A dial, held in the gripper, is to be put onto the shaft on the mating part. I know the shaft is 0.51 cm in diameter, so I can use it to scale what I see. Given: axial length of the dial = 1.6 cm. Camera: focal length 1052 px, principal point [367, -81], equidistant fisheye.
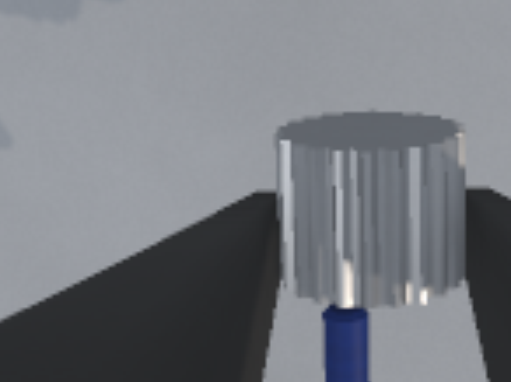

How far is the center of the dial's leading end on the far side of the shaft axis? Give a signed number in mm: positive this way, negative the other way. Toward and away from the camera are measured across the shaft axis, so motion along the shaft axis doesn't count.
-1.3
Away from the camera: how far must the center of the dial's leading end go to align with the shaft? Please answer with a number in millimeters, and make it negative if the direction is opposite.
1.3
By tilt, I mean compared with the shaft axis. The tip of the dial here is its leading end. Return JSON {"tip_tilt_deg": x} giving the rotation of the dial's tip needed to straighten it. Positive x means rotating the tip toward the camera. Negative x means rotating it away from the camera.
{"tip_tilt_deg": -2}
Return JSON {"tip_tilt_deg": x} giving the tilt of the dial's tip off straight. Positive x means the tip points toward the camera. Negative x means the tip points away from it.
{"tip_tilt_deg": 2}
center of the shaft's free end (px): [345, 307]
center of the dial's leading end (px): [372, 275]
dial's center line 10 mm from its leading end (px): [371, 186]
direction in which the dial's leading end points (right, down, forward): [0.02, 1.00, 0.02]
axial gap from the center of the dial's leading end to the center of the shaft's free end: 4.3 mm
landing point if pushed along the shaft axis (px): [373, 311]
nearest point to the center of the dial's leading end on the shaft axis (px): [344, 271]
